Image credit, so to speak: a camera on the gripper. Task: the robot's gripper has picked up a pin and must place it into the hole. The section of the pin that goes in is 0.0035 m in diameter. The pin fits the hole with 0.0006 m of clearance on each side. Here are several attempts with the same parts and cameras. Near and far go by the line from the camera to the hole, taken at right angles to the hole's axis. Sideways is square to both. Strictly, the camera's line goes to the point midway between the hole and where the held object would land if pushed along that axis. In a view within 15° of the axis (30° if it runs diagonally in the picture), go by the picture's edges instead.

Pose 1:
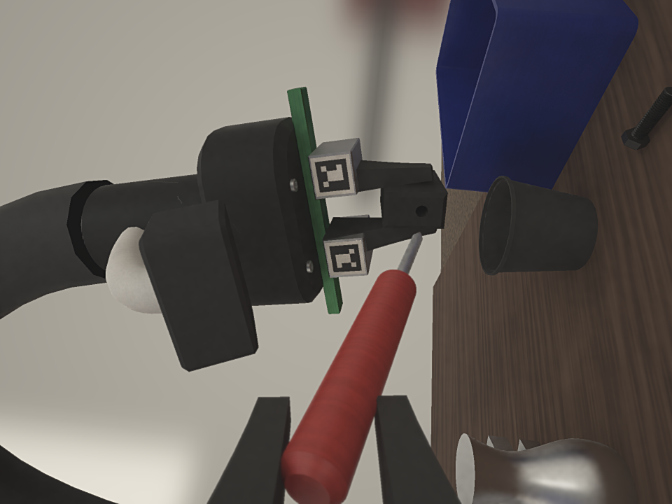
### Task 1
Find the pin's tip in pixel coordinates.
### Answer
(419, 232)

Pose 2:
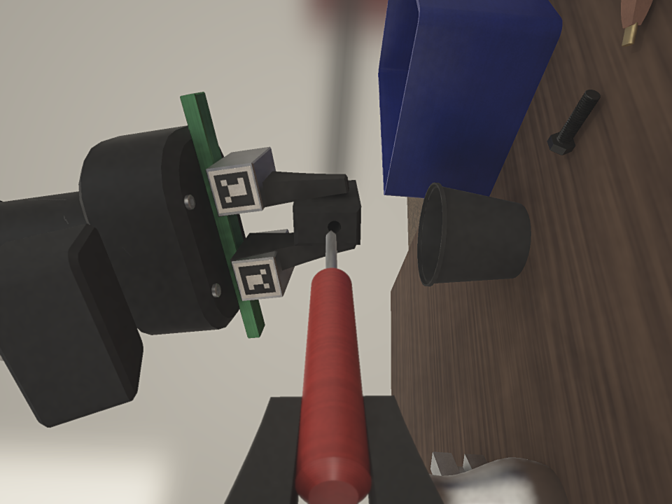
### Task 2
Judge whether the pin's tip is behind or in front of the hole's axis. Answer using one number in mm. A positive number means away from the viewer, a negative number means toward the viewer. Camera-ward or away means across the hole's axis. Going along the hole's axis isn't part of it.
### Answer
+1
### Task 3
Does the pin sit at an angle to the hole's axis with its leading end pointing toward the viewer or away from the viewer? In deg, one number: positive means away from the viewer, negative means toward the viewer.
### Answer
0
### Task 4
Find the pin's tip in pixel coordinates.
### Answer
(331, 231)

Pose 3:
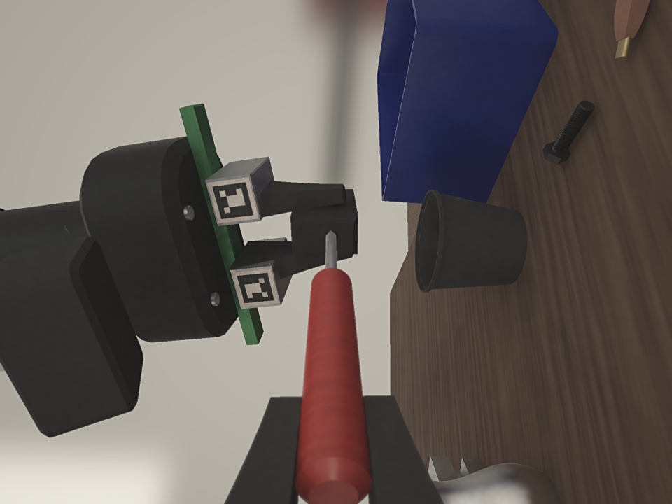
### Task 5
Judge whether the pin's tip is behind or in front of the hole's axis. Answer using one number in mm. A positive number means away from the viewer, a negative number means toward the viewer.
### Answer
-2
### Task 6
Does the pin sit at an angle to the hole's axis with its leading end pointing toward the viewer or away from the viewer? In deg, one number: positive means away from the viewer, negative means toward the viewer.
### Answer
0
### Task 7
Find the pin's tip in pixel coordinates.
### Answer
(331, 231)

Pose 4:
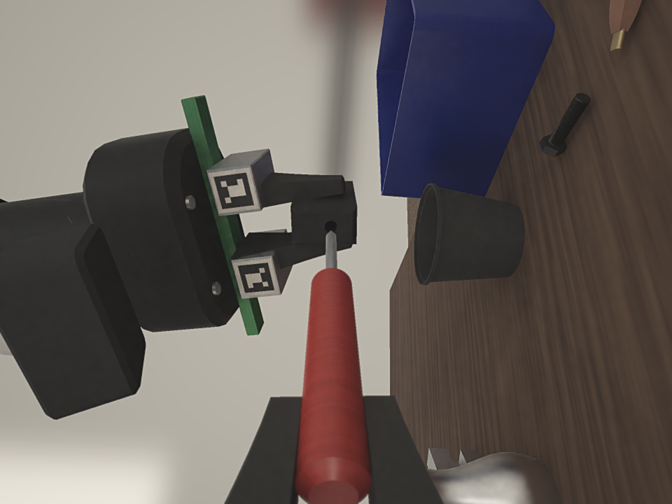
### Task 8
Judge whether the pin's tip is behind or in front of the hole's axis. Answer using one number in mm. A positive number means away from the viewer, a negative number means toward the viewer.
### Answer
0
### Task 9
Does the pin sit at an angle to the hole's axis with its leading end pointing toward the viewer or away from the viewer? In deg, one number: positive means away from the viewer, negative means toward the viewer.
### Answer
0
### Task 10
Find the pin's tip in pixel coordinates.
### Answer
(331, 231)

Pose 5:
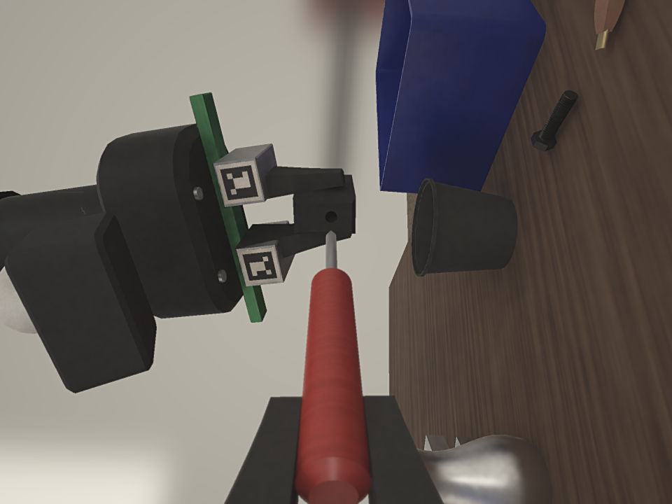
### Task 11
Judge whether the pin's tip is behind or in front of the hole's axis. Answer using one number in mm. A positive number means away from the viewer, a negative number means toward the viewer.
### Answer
0
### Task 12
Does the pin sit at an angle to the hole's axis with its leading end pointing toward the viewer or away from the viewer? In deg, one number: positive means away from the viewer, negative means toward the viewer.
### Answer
0
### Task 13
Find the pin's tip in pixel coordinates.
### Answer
(331, 231)

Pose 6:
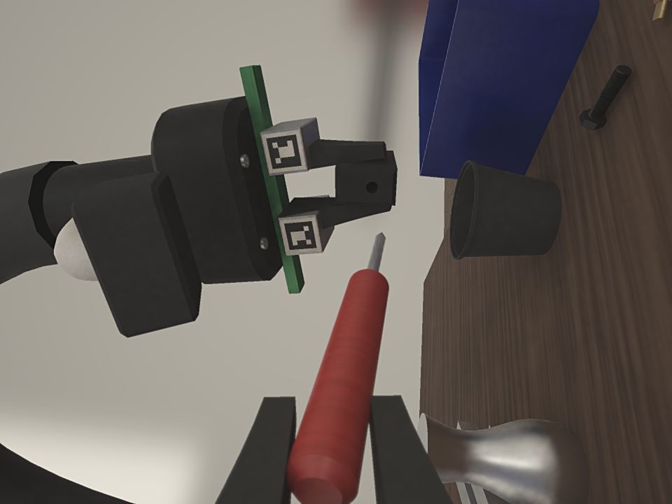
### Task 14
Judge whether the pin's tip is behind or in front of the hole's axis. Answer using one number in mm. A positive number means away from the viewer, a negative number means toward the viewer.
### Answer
+10
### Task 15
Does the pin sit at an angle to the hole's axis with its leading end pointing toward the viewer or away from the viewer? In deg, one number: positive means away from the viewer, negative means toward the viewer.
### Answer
+1
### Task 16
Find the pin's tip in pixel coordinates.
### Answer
(381, 232)

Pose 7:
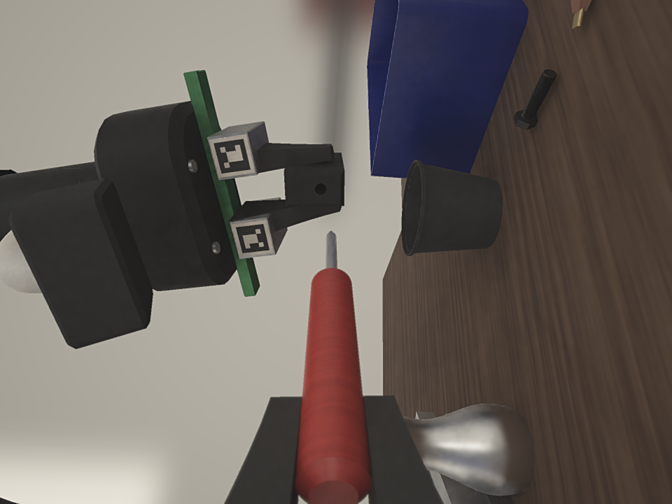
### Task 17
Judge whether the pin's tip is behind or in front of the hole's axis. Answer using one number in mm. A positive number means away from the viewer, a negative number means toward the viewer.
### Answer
+8
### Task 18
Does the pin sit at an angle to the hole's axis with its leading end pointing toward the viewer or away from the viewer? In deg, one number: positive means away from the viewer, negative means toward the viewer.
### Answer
0
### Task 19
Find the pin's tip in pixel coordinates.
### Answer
(331, 231)

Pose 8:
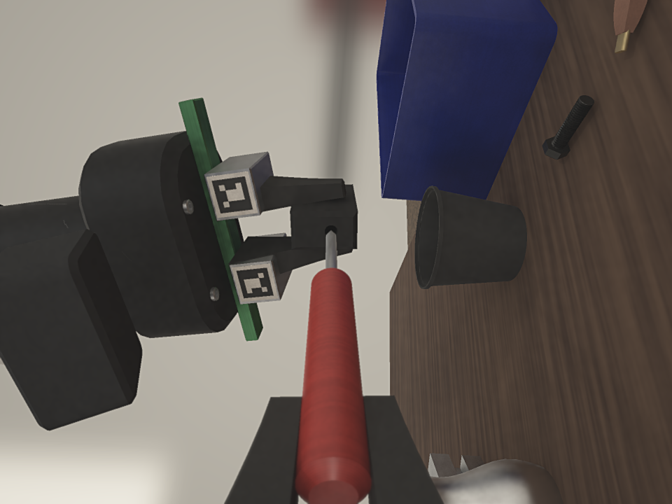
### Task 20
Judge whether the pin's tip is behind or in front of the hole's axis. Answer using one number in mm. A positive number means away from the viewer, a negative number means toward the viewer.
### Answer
-1
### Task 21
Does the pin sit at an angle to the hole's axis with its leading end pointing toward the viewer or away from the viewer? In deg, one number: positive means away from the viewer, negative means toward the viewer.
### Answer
0
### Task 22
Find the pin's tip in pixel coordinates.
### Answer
(331, 231)
